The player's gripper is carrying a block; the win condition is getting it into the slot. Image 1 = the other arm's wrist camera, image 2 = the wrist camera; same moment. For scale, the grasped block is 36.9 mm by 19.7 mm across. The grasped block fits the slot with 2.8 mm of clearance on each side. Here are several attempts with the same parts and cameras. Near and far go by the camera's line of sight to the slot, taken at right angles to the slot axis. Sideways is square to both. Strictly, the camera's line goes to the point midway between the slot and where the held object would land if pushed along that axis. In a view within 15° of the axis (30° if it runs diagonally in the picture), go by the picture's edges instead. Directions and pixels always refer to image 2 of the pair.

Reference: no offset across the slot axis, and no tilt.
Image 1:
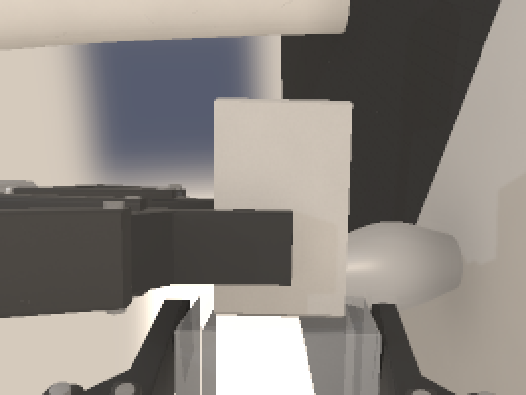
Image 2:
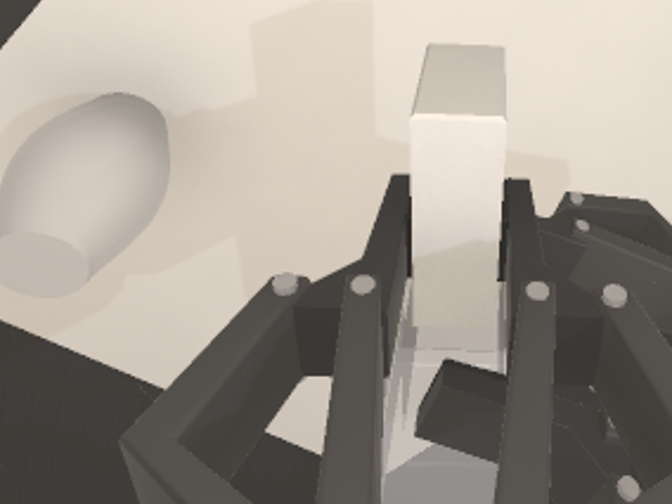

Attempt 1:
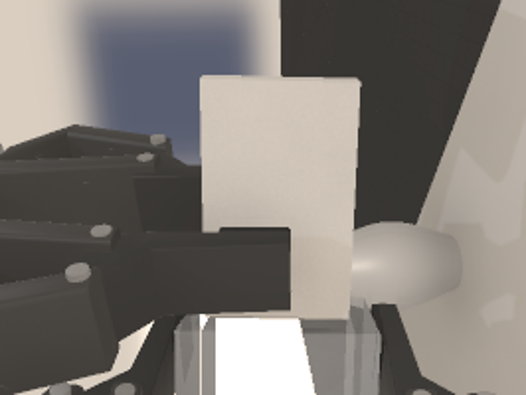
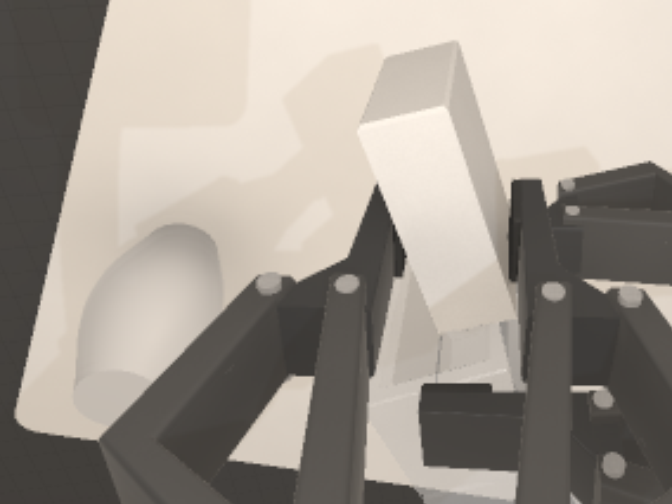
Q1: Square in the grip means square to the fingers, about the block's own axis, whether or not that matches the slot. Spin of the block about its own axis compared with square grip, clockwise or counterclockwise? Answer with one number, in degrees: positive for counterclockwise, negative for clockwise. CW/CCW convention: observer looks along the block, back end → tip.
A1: 0
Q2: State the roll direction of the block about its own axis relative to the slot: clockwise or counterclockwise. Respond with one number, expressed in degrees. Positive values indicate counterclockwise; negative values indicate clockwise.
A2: 0
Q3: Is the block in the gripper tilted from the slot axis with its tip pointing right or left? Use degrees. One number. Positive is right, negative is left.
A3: -5
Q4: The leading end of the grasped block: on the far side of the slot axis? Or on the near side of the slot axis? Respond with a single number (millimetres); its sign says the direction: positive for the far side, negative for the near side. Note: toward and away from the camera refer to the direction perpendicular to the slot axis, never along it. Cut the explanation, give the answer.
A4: -5.2
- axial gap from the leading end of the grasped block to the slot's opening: 5.8 mm

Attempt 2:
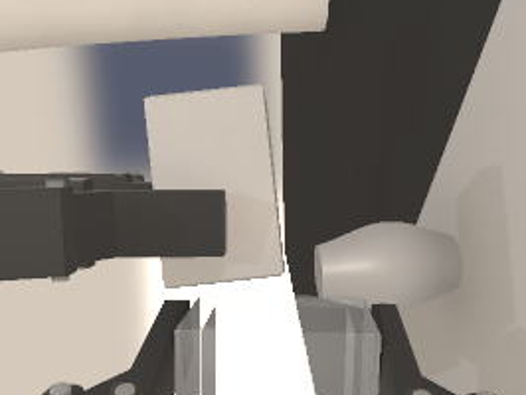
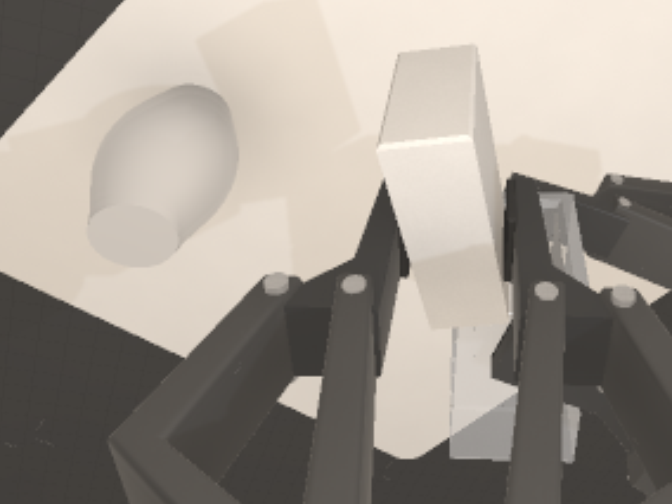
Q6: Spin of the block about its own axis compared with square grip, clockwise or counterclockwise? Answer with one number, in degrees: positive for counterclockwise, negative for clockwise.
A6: 1
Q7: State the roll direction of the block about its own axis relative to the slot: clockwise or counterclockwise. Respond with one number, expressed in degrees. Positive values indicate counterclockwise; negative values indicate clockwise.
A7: 0
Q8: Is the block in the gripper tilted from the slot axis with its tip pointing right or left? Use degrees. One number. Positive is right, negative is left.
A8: 10
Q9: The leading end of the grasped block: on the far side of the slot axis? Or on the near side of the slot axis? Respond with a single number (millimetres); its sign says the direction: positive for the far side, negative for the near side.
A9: -18.1
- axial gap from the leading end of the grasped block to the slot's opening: 5.5 mm
